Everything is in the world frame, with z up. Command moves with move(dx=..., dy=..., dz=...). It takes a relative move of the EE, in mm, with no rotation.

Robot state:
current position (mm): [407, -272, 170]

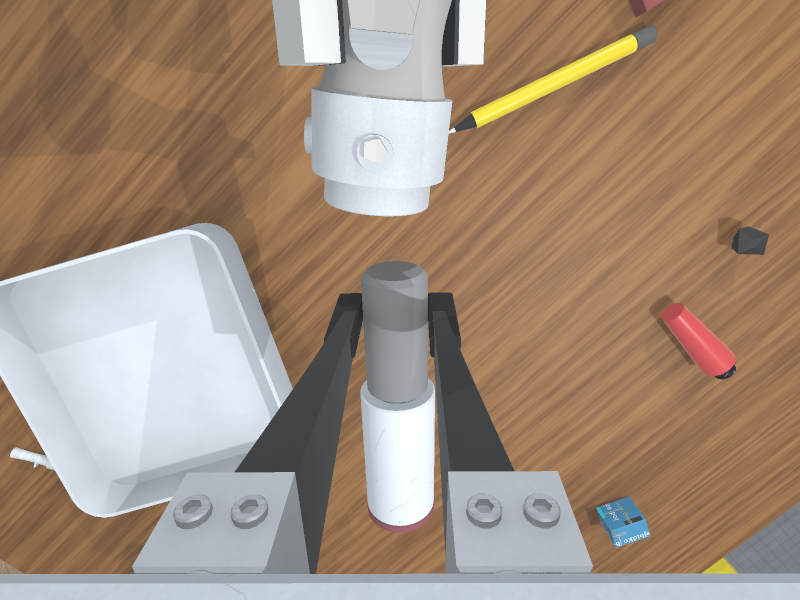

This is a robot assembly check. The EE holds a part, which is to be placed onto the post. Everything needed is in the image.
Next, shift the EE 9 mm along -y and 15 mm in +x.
move(dx=15, dy=-9, dz=0)
